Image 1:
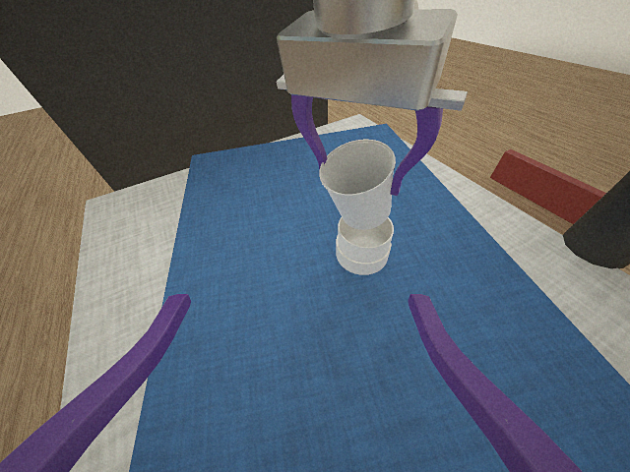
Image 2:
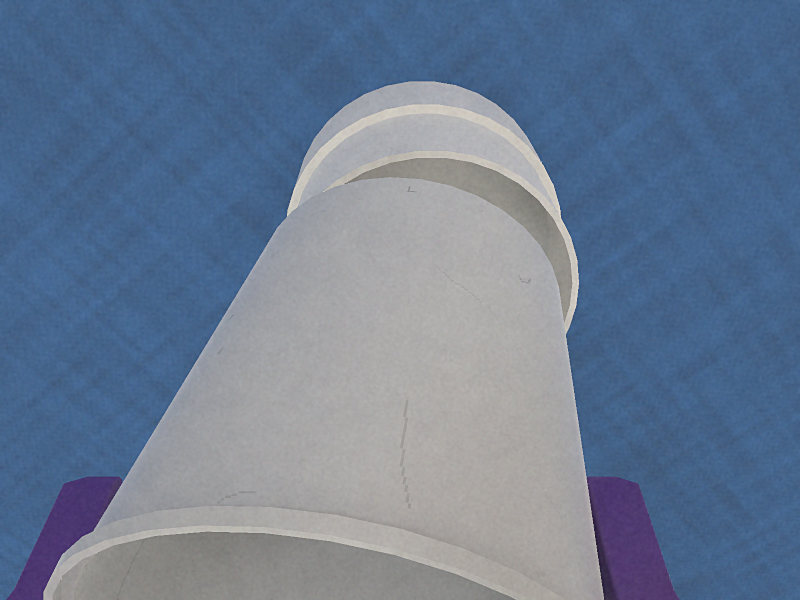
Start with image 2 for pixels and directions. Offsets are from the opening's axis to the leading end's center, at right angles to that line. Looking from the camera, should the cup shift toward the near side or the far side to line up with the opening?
Far side
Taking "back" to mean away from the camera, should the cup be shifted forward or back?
back
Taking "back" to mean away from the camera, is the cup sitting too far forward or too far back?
too far forward
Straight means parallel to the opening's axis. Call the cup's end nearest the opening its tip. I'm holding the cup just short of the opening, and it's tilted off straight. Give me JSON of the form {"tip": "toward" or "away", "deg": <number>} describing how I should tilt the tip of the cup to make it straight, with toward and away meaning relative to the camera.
{"tip": "away", "deg": 13.4}
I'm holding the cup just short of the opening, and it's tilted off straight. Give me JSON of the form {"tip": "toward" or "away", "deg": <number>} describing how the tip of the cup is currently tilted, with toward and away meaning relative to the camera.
{"tip": "toward", "deg": 13.4}
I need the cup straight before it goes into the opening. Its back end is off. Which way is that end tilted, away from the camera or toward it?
Away from the camera.
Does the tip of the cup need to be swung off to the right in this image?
No.
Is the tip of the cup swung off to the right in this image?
Yes.
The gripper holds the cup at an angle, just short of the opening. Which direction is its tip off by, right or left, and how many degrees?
Right, 10.0 degrees
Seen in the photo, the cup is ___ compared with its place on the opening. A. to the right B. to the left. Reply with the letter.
B
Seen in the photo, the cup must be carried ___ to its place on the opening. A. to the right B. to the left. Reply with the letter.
A
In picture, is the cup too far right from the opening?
No
